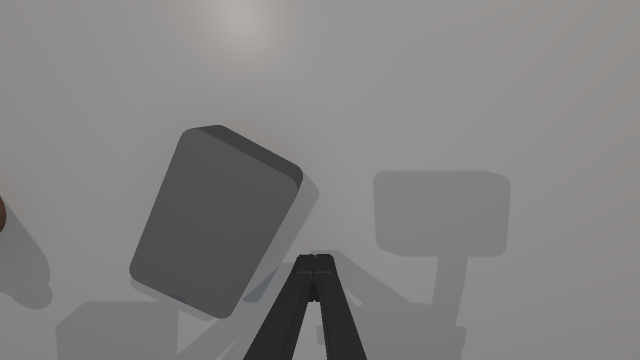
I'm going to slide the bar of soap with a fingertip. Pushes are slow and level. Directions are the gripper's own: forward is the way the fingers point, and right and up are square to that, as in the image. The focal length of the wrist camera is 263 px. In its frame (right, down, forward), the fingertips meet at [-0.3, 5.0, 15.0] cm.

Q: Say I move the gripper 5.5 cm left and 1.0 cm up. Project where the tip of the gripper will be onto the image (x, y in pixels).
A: [218, 253]

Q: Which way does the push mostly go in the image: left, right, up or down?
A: left

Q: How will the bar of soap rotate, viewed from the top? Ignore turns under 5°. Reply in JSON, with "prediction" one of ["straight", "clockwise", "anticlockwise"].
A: {"prediction": "clockwise"}

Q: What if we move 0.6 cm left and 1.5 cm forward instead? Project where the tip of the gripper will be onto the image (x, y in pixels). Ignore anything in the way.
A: [307, 253]
